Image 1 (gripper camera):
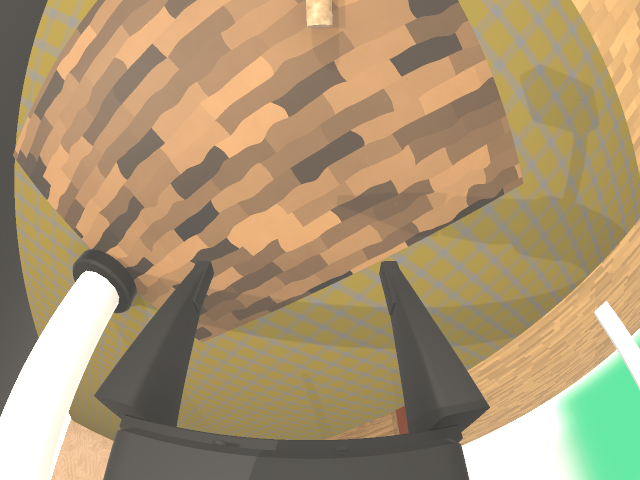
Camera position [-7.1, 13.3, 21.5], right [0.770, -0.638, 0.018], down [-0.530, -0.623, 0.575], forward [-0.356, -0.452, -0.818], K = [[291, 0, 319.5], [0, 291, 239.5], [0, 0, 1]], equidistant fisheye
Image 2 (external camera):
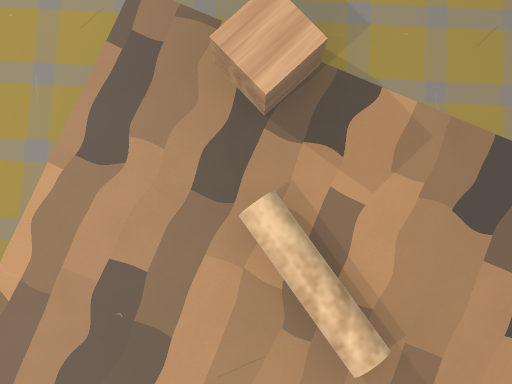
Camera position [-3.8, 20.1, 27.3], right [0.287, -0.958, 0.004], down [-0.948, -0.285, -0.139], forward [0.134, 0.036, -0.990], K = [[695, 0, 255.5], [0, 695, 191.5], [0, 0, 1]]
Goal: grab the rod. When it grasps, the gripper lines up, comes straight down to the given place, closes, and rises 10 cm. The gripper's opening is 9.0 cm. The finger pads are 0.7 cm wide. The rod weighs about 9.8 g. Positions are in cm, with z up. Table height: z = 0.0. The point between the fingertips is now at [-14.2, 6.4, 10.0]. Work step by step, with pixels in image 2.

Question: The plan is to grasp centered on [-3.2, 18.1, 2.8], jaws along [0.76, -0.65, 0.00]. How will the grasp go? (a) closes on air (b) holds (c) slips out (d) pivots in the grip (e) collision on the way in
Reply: Open fingertips: [204, 360] and [418, 219]
Their height above the table: 2.8 cm
Way in: clear.
Between the pads: nothing. They close 1.1 cm short of it.
Answer: a
